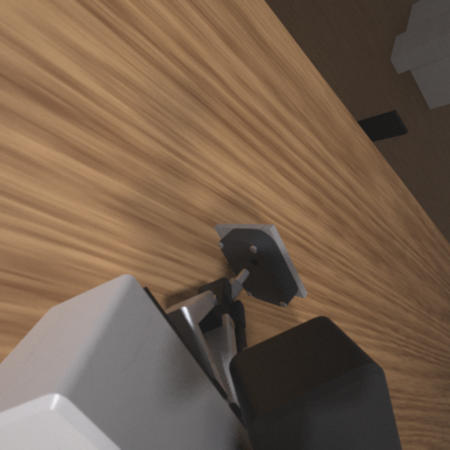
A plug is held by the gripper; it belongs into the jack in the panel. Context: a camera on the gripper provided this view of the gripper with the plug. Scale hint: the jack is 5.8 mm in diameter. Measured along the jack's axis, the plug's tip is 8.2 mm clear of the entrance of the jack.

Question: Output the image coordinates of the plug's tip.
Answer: (247, 270)

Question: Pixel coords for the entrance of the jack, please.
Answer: (254, 262)

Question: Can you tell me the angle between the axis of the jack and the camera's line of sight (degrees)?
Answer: 62°

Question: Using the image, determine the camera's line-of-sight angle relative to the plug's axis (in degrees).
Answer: 67°

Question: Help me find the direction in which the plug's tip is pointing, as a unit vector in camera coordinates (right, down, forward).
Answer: [0.62, -0.64, 0.45]

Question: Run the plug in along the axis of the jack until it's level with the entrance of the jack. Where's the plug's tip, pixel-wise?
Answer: (254, 262)

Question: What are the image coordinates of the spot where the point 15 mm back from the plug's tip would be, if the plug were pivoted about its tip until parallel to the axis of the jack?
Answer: (231, 286)

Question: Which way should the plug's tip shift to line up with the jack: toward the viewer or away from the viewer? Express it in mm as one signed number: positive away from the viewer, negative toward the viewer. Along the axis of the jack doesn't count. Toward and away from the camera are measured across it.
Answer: 0

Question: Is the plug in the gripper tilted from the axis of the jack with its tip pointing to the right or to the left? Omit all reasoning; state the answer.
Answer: Left

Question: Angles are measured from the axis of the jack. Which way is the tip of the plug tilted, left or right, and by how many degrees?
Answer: Left, 4 degrees

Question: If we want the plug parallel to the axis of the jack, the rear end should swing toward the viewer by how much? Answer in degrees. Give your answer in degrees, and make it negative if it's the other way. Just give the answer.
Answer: 3

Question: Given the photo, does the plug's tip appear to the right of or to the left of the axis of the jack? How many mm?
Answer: 0 mm
